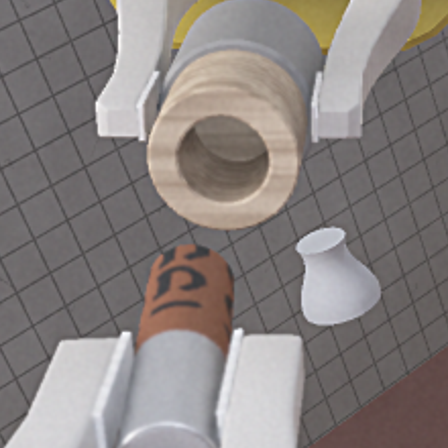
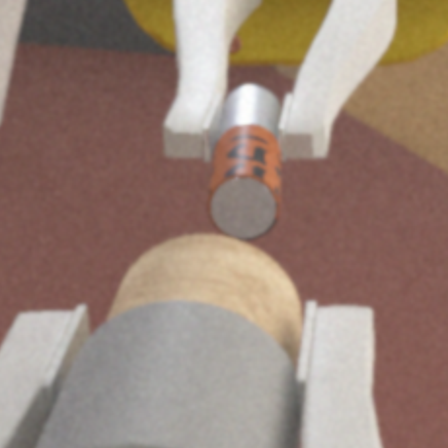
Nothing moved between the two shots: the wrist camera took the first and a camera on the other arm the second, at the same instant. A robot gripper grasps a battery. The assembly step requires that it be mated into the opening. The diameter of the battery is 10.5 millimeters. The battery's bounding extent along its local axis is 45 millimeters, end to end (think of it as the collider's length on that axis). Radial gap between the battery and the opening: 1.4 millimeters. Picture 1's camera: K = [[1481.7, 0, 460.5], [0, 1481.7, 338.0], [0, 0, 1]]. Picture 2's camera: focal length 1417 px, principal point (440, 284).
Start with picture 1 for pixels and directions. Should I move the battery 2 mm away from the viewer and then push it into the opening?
No. That move goes the wrong way. Tilt the battery's tail end 4° to the left, pivoting on its tip. Shift the battery 2 mm toward the viewer. Then push it straight in.
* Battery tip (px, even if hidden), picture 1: (191, 282)
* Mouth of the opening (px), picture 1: (223, 161)
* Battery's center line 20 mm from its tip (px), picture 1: (182, 357)
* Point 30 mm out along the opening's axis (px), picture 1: (199, 238)
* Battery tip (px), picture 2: (243, 208)
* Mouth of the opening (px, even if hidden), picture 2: (209, 317)
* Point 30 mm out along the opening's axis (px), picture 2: (236, 220)
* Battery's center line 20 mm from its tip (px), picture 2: (247, 161)
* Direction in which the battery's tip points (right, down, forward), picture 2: [0.09, 0.42, -0.90]
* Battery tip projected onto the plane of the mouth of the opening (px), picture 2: (210, 332)
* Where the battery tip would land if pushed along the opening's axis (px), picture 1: (224, 174)
